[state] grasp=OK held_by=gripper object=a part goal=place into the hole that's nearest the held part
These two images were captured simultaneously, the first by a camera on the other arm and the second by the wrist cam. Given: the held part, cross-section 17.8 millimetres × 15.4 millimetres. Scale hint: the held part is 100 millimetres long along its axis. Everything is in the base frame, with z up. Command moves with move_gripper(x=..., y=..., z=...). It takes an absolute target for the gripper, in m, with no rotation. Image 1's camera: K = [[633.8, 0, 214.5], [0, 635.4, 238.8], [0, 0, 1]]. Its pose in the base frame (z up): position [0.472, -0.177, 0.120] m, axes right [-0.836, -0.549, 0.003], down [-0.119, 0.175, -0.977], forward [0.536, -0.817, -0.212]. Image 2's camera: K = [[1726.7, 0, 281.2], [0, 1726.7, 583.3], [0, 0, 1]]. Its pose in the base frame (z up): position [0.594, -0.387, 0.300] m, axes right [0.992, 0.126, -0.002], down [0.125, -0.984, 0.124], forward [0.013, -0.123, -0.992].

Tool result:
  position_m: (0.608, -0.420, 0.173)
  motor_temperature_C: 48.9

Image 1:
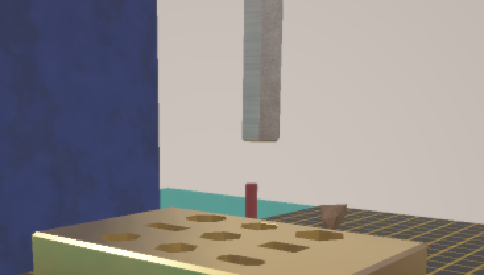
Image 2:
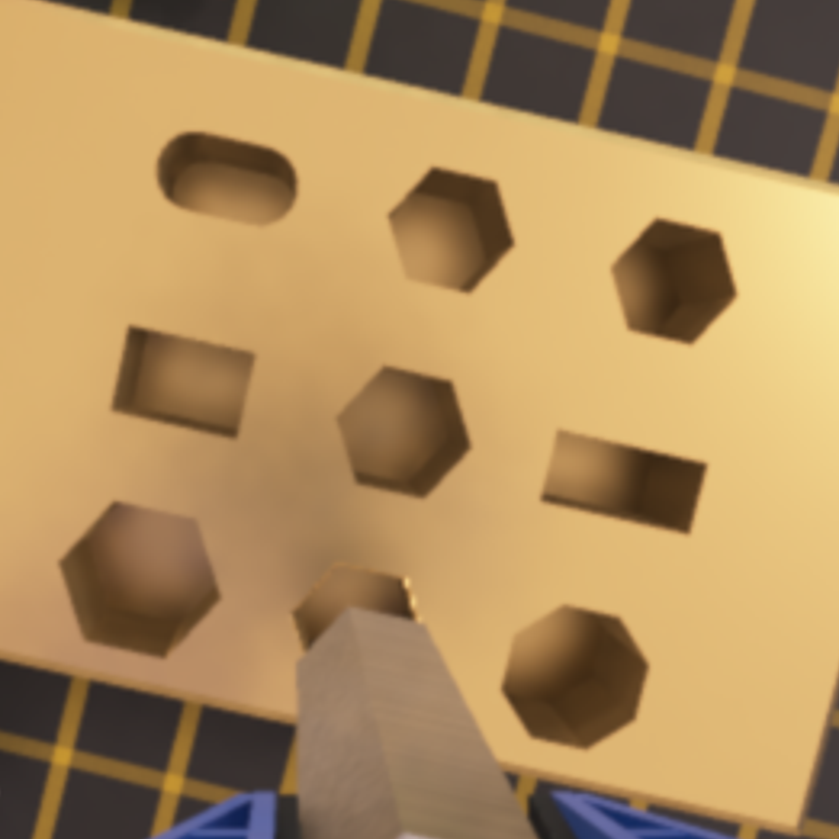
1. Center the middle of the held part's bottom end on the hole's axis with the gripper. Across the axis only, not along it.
move_gripper(x=0.608, y=-0.420, z=0.173)
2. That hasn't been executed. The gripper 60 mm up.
move_gripper(x=0.608, y=-0.420, z=0.233)
